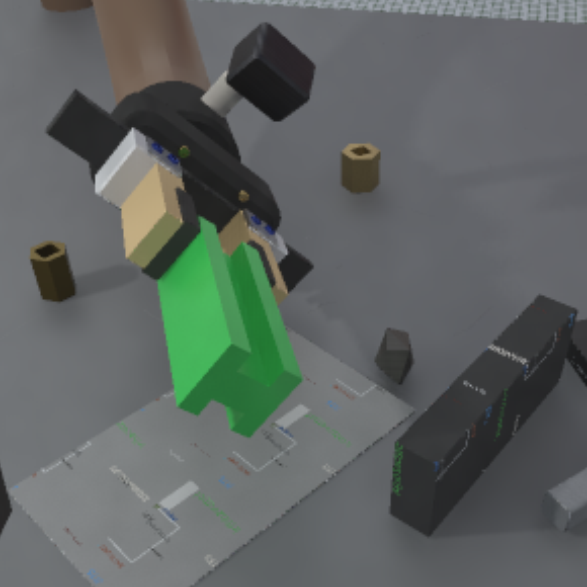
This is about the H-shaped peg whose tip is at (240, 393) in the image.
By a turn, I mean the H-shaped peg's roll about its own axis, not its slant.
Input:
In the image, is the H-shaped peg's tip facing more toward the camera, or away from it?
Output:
Toward
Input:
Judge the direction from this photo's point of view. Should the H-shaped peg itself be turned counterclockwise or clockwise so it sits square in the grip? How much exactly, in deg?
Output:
4° clockwise
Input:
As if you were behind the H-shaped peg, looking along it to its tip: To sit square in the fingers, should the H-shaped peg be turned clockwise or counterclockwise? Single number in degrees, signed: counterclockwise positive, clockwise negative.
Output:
4
